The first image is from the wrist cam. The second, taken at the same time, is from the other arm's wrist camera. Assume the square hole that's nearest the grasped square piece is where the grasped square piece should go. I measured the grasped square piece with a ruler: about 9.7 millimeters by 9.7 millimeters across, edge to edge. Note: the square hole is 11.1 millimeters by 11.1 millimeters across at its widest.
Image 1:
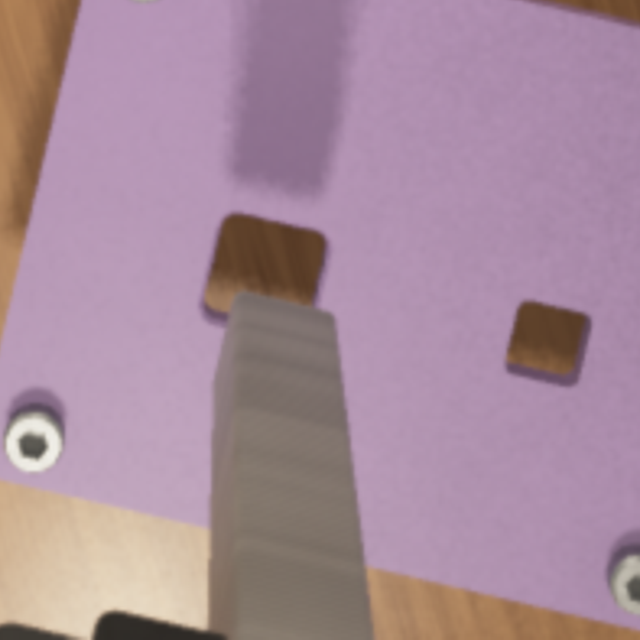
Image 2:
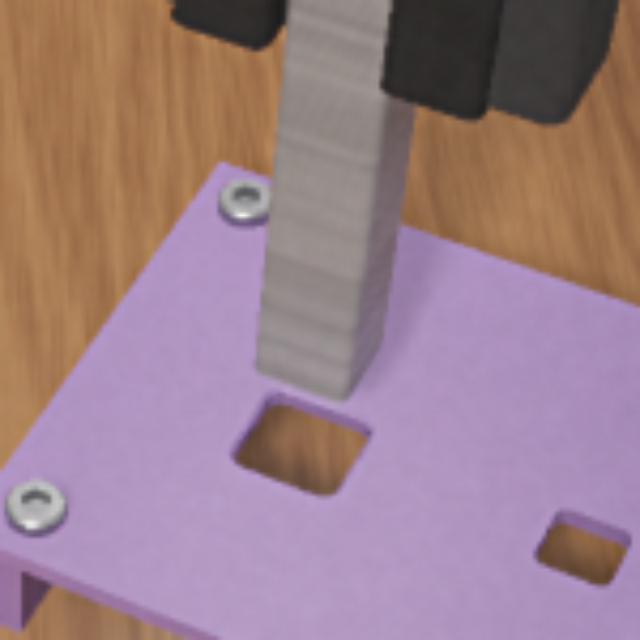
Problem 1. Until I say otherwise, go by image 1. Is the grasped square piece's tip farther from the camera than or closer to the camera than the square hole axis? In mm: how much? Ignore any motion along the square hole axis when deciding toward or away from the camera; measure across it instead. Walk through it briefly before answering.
Image 1: tip at (274, 351), square hole at (265, 277)
Image 2: tip at (318, 356), square hole at (302, 441)
Let g be the gap along the axis, d the offset away from image 1's camera, and s the offset to the right in image 1
s ≈ 0.5 mm
In image 1 it looks 6.0 mm out along the axis: 0.5 g + 0.87 d = 6.0
In image 2 it looks 8.2 mm out along the axis: 0.67 g - 0.74 d - 0.04 s = 8.2
Solving: g = 12.2 mm, d = -0.1 mm
Final answer: 0.1 mm closer
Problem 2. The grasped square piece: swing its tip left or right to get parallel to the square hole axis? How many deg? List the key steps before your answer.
Tip at (274, 351)
20 mm back along its center line: (281, 512)
If it were straight, that would be at (282, 512)
The difference has a component of 1.1 px left
At about 12.92 px/mm, that's 1.1 / 12.92 = 0.1 mm
Its tail end leans asin(0.1 / 20) = 0° that way
Final answer: 0 deg
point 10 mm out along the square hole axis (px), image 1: (268, 338)
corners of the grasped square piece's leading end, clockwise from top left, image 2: (292, 307), (385, 340), (344, 407), (250, 372)
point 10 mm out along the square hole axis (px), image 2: (311, 371)
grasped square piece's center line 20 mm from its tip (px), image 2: (336, 201)
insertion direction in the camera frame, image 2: [0.01, 0.63, 0.78]
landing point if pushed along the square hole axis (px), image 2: (307, 441)
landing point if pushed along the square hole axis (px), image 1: (270, 276)
